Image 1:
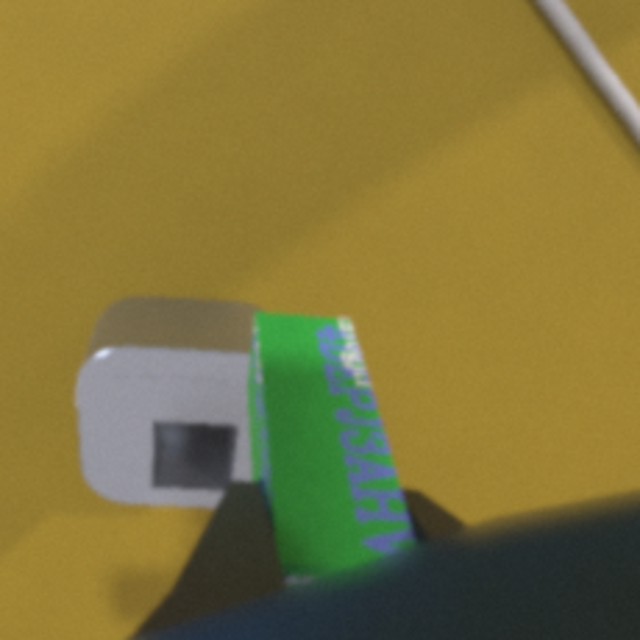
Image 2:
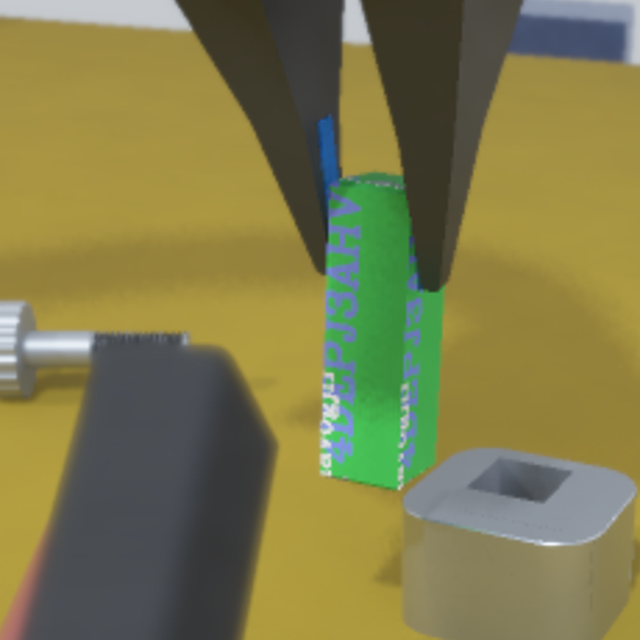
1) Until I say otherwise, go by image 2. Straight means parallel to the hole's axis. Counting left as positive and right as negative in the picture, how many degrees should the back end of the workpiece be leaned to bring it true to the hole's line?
2°
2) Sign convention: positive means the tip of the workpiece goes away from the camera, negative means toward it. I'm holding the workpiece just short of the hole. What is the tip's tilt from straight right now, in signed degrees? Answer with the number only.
-4
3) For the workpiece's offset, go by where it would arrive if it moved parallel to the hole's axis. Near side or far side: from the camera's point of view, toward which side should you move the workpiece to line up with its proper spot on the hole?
Far side
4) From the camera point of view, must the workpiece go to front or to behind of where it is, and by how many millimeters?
To behind, 24.2 mm
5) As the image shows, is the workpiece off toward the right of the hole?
No
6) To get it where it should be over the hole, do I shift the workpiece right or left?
right
